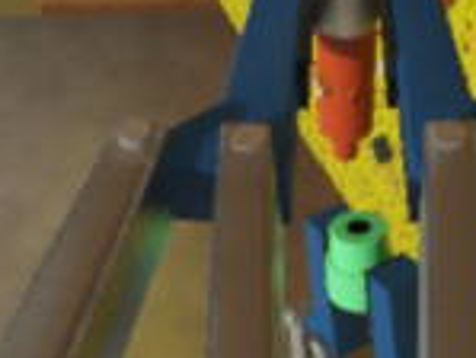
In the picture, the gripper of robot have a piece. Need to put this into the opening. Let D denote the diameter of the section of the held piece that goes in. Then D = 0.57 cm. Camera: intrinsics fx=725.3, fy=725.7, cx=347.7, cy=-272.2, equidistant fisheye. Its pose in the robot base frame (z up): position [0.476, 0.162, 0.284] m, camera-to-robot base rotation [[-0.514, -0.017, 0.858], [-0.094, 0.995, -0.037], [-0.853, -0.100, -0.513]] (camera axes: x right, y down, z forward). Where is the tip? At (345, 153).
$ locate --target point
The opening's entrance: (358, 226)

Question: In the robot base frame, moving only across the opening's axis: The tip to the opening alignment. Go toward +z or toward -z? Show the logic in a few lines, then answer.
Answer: Move to the right ≈ 2.1 mm, along [-0.49, -0.14, -0.86]
Move away from the viewer ≈ 3.3 mm, along [0.87, -0.08, -0.49]
z: 2.1 × -0.86 + 3.3 × -0.49 = -3.4 mm
Answer: -z
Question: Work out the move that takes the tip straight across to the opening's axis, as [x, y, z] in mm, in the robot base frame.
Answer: [1.8, -0.5, -3.4]
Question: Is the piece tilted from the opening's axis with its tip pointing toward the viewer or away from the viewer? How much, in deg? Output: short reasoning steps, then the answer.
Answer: Tip at (345, 153)
30 mm back along its center line: (346, 55)
If it were straight, that would be at (339, 38)
The difference has a component of 14.3 px toward the viewer
At about 2.23 px/mm, that's 14.3 / 2.23 = 6.4 mm
Its tail end leans asin(6.4 / 30) = 12° that way, so its tip points away from the viewer
Answer: away, 12°
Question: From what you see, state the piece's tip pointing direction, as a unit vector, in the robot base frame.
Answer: [0.20, 0.95, -0.22]
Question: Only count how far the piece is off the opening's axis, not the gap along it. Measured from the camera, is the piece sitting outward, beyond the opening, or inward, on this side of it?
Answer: Inward
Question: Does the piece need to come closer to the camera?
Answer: No.
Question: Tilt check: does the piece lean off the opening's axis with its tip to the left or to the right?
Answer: left
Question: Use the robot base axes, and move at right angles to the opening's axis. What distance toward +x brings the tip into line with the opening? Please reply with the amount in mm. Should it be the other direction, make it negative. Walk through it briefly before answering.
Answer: Move to the right ≈ 2.1 mm, along [-0.49, -0.14, -0.86]
Move away from the viewer ≈ 3.3 mm, along [0.87, -0.08, -0.49]
x: 2.1 × -0.49 + 3.3 × 0.87 = 1.8 mm
Answer: 1.8
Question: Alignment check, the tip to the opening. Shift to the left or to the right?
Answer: right
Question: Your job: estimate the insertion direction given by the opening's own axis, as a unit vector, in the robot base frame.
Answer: [0.00, 0.99, -0.16]
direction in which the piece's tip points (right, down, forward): [-0.01, 0.97, 0.25]
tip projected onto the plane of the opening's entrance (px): (350, 235)
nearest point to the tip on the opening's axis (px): (354, 145)
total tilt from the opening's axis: 13°
